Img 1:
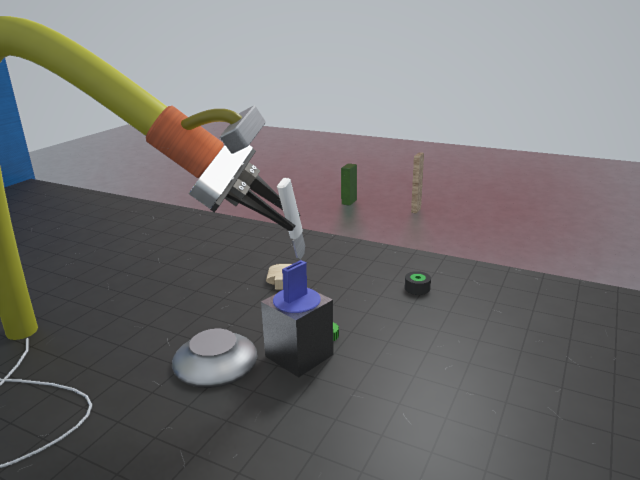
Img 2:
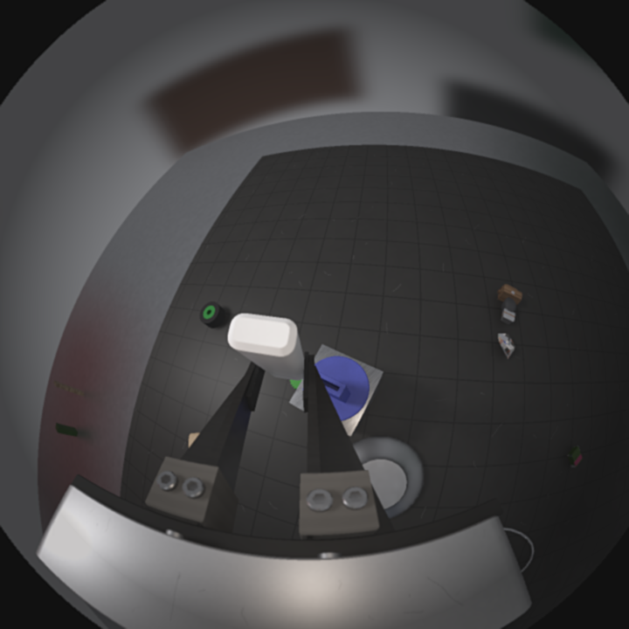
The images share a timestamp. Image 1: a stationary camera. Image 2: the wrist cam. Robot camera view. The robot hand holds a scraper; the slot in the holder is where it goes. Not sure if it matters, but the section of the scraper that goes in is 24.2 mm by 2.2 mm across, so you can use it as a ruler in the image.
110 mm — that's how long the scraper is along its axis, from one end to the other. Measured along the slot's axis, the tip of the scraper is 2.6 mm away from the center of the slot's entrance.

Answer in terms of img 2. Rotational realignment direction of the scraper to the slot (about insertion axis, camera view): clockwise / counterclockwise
clockwise
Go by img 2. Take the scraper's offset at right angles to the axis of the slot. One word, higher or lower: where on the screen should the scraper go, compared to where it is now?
lower
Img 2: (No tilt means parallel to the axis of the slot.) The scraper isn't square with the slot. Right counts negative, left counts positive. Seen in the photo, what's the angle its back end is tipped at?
-13°
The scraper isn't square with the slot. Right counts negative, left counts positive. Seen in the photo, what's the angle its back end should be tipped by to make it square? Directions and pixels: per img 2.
13°
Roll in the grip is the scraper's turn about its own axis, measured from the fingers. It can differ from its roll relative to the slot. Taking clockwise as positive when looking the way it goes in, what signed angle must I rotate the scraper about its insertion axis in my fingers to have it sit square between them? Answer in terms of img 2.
-9°
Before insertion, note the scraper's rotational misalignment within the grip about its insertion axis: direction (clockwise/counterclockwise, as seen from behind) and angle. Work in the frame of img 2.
Clockwise, 9°
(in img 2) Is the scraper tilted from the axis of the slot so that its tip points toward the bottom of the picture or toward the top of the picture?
up
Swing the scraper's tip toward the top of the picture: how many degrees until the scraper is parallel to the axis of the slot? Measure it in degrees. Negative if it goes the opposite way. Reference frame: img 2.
-6
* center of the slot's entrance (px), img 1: [294, 265]
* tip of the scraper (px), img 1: [302, 256]
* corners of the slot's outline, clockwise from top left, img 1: [285, 268], [300, 261], [302, 262], [287, 269]
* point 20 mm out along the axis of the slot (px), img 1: [293, 251]
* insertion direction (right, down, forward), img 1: [0.02, 0.91, 0.41]
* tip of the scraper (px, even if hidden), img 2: [293, 376]
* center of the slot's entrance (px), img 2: [322, 381]
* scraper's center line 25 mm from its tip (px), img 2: [290, 371]
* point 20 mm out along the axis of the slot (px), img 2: [317, 375]
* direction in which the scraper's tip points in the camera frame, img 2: [0.00, 0.36, 0.93]
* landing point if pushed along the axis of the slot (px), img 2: [294, 377]
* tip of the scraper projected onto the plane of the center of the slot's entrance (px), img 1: [302, 258]
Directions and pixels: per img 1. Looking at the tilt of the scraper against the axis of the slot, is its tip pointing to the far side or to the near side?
far side
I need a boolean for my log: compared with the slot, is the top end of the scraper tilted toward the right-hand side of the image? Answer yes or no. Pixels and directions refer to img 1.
no
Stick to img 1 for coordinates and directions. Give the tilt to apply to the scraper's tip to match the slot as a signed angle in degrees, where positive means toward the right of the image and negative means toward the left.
-9°
